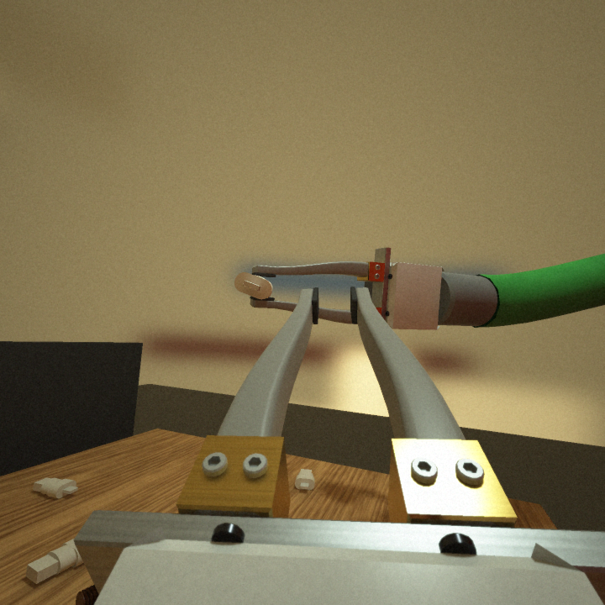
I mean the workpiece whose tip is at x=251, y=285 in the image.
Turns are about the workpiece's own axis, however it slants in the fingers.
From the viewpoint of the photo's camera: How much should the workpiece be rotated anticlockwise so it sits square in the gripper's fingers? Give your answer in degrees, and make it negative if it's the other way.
17

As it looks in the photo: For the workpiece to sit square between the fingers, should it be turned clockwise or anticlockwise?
Anticlockwise
